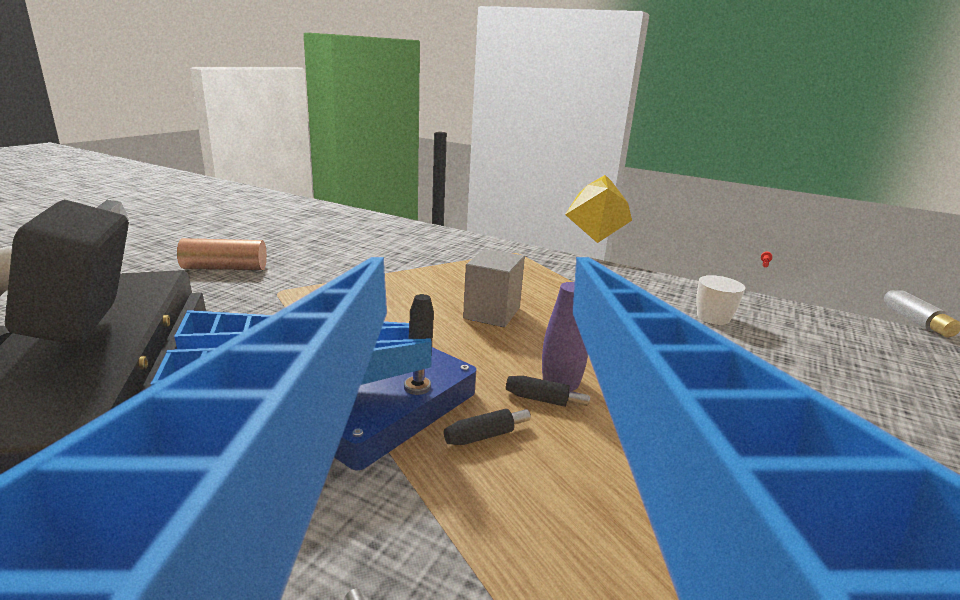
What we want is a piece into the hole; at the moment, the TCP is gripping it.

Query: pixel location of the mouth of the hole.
[417, 382]

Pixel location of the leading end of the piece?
[418, 380]

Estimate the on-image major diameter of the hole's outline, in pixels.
13

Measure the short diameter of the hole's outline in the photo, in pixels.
7

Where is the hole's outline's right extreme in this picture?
[424, 382]

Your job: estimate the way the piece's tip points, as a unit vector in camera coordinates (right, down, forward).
[-0.08, 0.92, 0.38]

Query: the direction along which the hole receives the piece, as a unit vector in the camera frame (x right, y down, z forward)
[-0.06, 0.91, 0.41]

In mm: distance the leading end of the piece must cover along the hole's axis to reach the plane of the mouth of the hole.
1 mm

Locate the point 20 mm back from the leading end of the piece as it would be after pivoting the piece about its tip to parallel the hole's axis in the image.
[419, 342]

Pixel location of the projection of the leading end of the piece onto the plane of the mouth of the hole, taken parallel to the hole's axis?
[418, 382]

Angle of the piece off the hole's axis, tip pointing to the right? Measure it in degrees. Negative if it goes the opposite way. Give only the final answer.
-2

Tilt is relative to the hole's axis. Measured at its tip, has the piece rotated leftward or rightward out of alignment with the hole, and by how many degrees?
Leftward, 2°

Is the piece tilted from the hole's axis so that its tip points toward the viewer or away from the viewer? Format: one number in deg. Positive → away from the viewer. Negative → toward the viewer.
-2

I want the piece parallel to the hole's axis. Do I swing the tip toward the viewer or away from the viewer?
away
